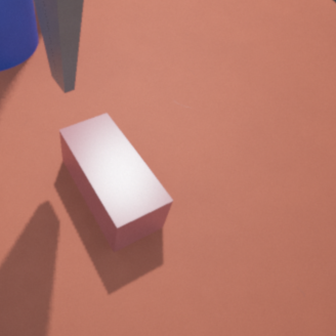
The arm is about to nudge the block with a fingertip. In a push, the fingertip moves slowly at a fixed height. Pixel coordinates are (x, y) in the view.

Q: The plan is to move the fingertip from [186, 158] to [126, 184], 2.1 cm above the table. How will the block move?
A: It slides, and turns clockwise by about 15° (seen from above).
